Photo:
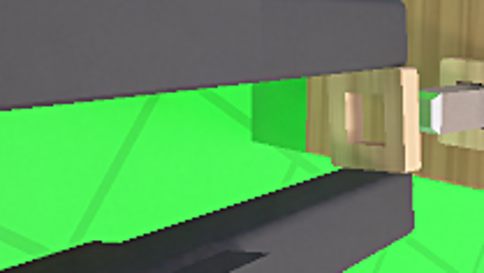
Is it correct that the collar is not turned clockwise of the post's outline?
Yes
